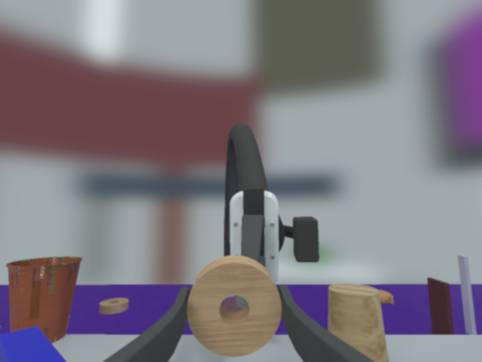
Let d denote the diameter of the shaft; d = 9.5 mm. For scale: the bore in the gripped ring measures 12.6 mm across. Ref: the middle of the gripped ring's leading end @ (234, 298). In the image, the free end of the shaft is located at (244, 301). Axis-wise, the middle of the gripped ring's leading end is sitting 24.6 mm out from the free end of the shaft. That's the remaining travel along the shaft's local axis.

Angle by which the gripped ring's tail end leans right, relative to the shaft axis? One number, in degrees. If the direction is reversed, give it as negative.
6

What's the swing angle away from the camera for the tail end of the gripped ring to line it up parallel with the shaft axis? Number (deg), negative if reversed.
1

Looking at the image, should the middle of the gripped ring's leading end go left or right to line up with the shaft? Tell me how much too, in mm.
5.3 mm right

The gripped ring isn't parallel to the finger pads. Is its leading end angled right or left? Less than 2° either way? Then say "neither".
neither

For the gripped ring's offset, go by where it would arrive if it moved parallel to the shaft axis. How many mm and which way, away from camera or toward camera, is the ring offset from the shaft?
12.1 mm toward the camera.

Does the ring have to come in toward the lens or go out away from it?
out

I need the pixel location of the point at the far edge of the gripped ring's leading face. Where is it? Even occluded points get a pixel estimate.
(227, 340)

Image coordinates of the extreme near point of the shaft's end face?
(246, 292)

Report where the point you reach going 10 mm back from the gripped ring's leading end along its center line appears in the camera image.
(234, 308)

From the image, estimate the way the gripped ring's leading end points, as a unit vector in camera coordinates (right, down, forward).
[-0.03, -0.02, 1.00]

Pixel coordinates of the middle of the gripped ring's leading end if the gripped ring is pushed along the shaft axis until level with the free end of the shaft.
(238, 277)
